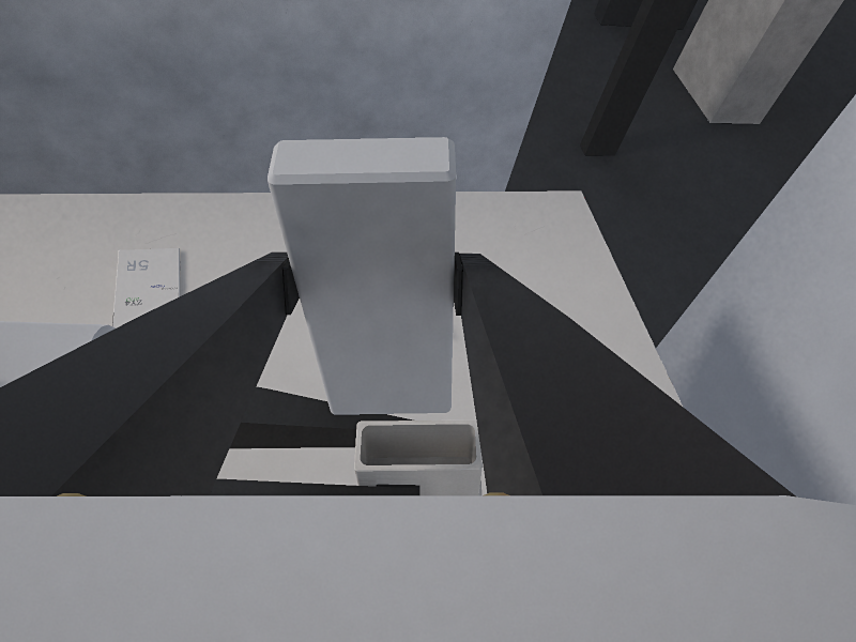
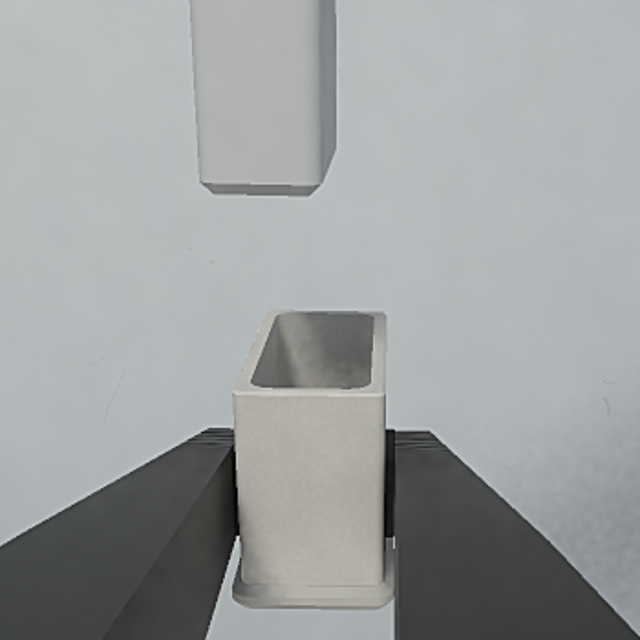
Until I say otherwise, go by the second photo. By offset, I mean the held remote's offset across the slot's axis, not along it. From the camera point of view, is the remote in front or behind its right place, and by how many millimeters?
In front, 8.2 mm
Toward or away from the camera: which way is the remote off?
Toward the camera
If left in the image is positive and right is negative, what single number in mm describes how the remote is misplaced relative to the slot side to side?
+5.5 mm
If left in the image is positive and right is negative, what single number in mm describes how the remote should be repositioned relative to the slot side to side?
-5.5 mm
